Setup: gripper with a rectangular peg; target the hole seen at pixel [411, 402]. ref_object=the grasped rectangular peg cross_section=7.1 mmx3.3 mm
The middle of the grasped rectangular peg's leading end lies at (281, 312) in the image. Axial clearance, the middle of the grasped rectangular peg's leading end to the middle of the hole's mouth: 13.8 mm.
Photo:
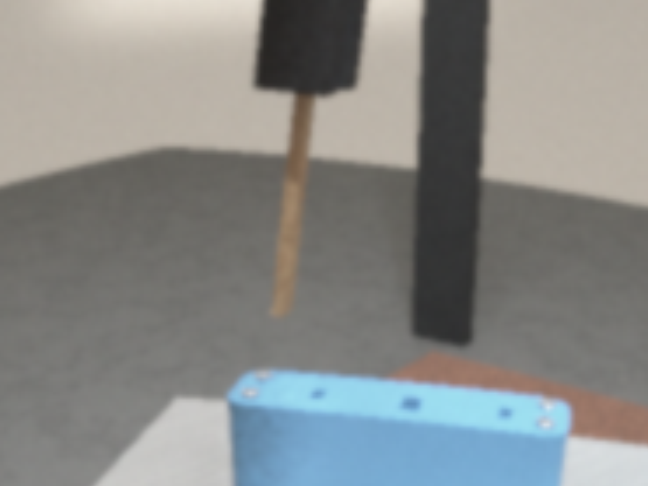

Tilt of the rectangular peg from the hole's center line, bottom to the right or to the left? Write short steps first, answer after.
Bottom at (281, 312)
50 mm back along its center line: (302, 120)
If it were straight, that would be at (279, 119)
The difference has a component of 23.3 px to the right
At about 4.22 px/mm, that's 23.3 / 4.22 = 5.5 mm
Its back end leans asin(5.5 / 50) = 6° that way, so its bottom points to the left
Answer: left

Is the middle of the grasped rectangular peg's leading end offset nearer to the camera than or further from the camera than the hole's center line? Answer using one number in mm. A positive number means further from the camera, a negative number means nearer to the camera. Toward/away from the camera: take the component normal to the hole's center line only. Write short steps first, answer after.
Bottom at (281, 312), hole at (411, 402)
Gap along the axis ≈ 13.8 mm
Pushed straight in, it lands at (283, 362)
Its miss has a component of 39.4 px further from the camera
Scale that way ≈ 1.51 px/mm
Offset = 39.4 / 1.51 = 26.1 mm
Answer: 26.1

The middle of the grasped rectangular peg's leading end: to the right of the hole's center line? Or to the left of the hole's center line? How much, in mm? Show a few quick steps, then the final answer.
Bottom at (281, 312), hole at (411, 402)
Gap along the axis ≈ 13.8 mm
Pushed straight in, it lands at (283, 362)
Its miss has a component of 128.1 px to the left
Scale that way ≈ 4.03 px/mm
Offset = 128.1 / 4.03 = 31.8 mm
Answer: left, 31.8 mm

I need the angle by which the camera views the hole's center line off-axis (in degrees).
67 degrees

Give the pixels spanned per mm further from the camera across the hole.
1.7
